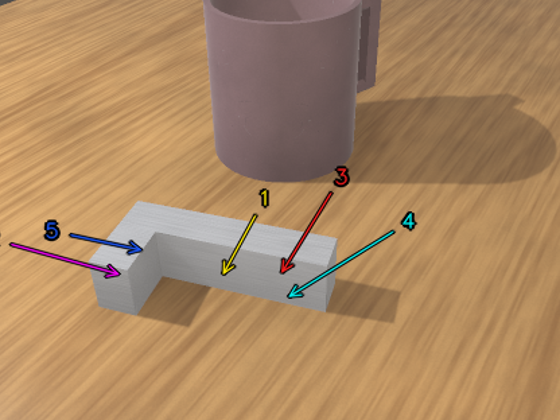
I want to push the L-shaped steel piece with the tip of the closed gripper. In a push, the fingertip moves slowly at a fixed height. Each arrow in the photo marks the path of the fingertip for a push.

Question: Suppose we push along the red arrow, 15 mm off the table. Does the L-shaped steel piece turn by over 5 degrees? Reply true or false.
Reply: true
